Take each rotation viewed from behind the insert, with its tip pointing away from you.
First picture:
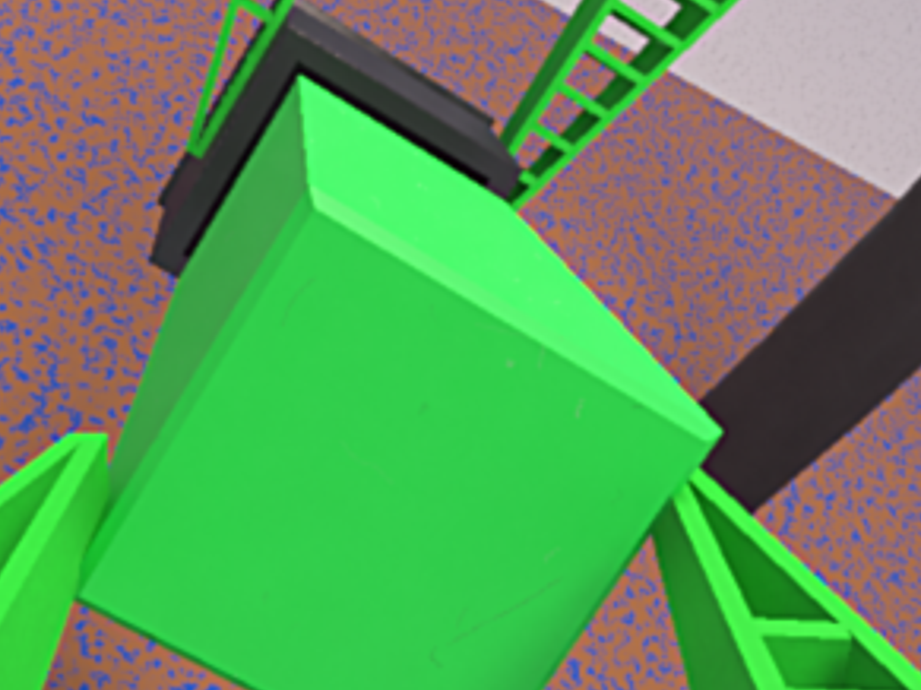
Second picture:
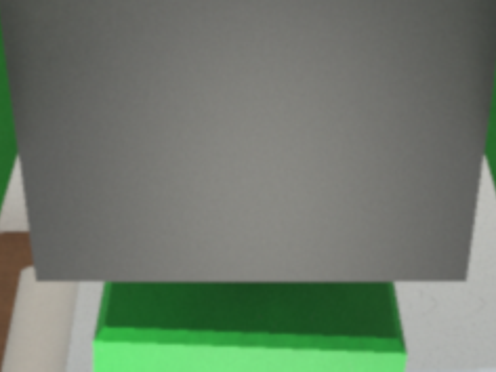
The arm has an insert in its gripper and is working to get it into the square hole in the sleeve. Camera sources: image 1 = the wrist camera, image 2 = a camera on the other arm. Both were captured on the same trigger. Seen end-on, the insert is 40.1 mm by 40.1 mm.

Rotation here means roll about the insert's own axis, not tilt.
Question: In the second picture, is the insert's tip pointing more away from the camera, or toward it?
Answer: Toward
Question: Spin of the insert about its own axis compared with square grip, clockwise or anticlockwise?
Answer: Clockwise
